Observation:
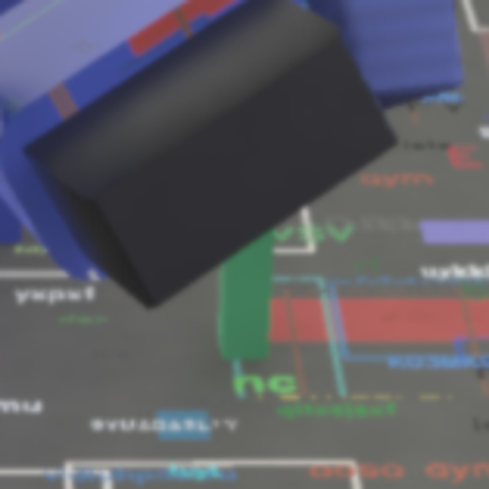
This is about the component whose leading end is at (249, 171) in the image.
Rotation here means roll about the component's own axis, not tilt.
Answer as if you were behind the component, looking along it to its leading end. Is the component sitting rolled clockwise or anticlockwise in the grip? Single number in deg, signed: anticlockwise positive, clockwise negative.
-26
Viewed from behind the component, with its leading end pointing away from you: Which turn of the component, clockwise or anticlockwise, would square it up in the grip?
Anticlockwise
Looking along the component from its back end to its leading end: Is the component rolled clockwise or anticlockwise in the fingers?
Clockwise
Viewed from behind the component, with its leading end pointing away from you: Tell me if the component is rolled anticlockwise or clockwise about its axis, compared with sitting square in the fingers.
Clockwise
